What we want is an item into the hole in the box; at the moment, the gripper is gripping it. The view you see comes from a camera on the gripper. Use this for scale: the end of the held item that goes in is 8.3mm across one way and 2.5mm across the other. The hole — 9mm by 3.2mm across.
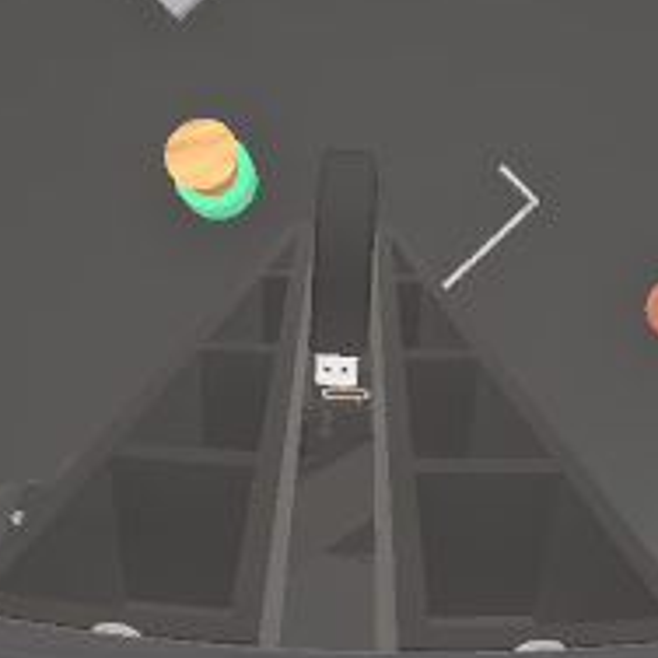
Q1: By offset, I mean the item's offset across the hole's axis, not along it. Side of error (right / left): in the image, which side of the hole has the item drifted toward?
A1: Left
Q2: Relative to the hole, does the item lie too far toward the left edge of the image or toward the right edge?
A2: It lies too far toward the left edge.
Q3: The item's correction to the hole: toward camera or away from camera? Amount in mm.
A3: Away from camera, 22.5 mm.
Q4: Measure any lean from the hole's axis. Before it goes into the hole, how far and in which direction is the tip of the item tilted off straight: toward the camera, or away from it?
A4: 15° toward the camera
